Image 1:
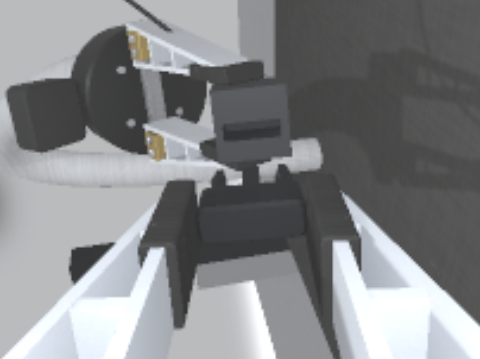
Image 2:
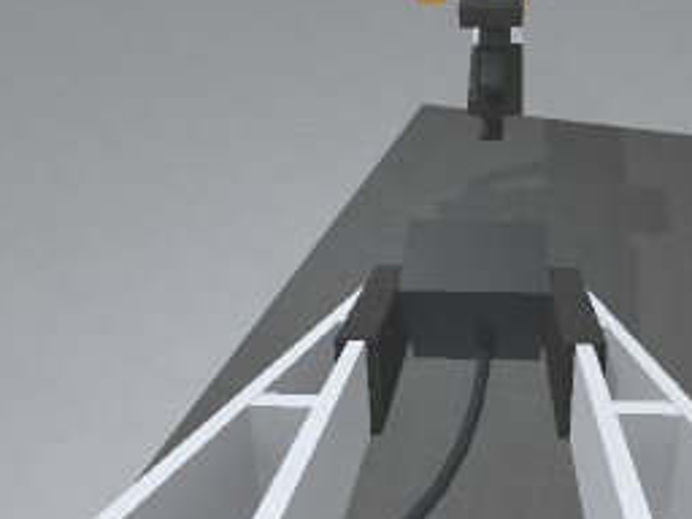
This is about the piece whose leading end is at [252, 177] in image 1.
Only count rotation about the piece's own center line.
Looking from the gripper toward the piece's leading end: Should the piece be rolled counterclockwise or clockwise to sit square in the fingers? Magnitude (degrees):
clockwise, 3 deg
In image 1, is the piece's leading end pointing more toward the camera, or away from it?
away
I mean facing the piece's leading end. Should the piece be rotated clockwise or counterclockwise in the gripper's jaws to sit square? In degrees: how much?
counterclockwise, 3 deg
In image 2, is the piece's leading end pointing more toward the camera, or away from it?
toward
